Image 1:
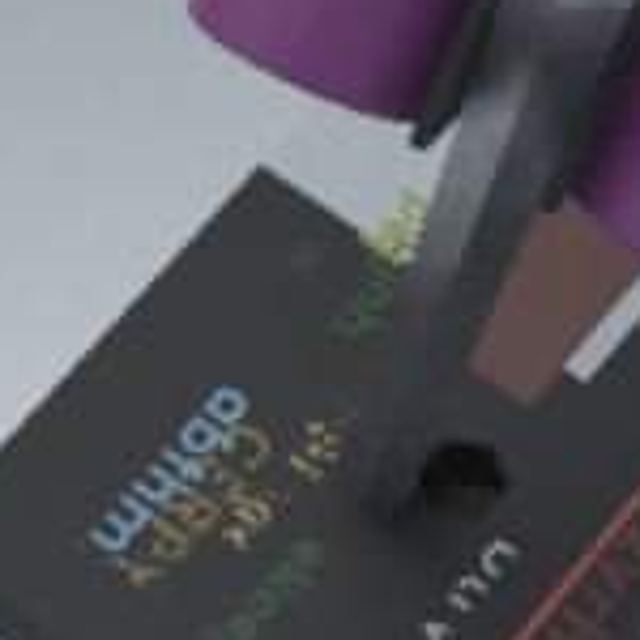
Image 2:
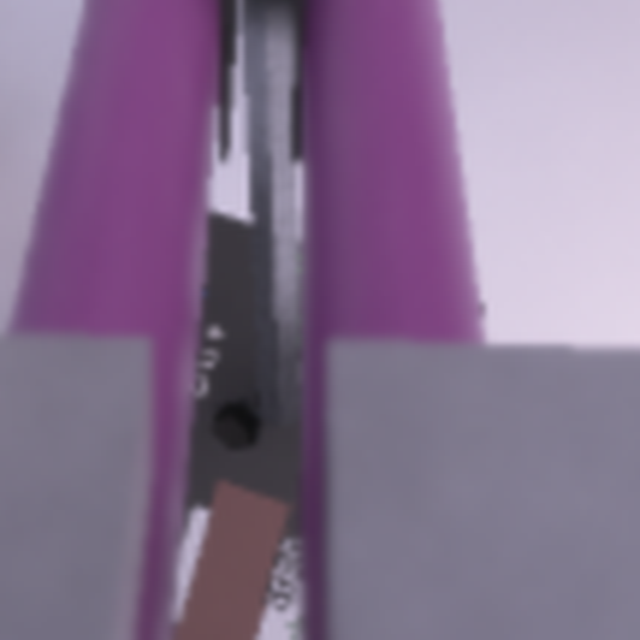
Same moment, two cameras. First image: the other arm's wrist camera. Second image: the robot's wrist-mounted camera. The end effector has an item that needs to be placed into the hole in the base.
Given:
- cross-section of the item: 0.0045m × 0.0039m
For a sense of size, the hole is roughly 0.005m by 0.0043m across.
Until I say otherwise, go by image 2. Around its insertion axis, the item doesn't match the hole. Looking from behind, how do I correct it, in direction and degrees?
Clockwise by 14°
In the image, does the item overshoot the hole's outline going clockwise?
No.
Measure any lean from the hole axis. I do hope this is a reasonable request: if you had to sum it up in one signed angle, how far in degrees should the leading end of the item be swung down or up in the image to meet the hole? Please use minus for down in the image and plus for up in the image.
+10°
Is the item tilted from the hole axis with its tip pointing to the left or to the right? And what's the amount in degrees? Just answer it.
14 degrees right
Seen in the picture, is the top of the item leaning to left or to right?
left
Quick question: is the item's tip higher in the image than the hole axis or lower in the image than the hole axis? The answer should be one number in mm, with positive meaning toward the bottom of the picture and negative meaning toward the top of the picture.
-1.6
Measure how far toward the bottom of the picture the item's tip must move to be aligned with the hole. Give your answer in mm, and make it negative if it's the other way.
1.6
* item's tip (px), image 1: (378, 472)
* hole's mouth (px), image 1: (460, 479)
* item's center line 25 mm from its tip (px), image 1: (420, 367)
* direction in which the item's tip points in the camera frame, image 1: [-0.18, 0.15, 0.97]
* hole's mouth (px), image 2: (237, 424)
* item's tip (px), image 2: (281, 407)
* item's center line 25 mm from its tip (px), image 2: (276, 270)
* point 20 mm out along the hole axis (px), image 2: (285, 356)
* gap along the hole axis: 0.8 mm
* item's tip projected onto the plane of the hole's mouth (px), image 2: (279, 410)
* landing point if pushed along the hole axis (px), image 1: (379, 479)
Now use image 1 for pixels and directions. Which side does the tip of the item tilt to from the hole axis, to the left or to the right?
left
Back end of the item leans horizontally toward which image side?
Right
